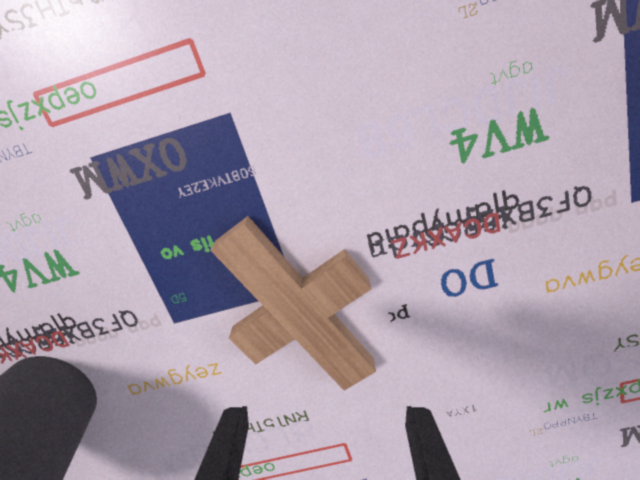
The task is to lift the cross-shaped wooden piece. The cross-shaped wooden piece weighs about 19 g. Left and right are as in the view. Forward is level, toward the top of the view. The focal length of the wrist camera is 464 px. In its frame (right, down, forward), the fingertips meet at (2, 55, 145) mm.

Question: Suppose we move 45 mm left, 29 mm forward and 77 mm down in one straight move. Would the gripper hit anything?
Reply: No.

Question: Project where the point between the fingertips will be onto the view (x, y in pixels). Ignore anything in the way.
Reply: (224, 234)
